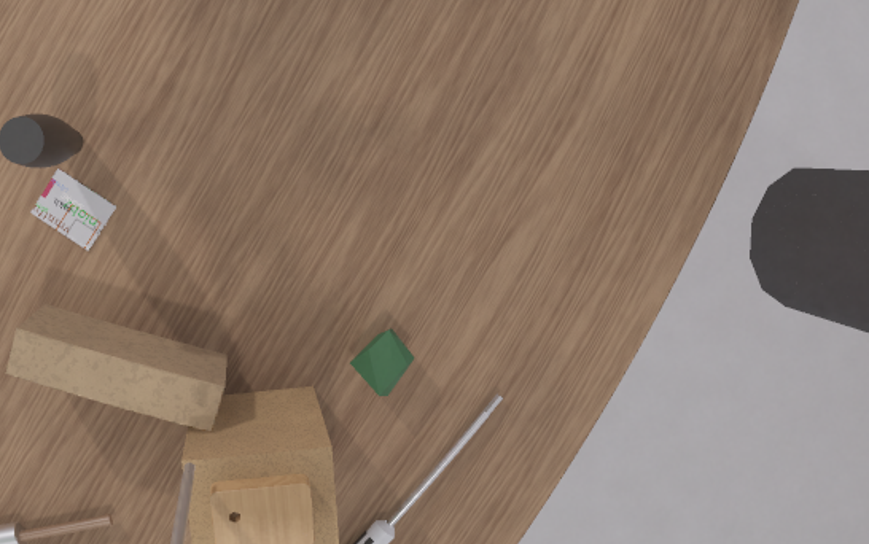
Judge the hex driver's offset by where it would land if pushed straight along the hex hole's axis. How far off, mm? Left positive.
17.6 mm
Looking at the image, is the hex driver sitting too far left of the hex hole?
Yes
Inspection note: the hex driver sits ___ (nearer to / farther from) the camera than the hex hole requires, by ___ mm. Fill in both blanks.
Nearer to, 19.4 mm
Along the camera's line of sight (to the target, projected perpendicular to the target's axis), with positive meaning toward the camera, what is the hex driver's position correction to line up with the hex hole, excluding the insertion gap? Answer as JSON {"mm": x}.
{"mm": -19.4}
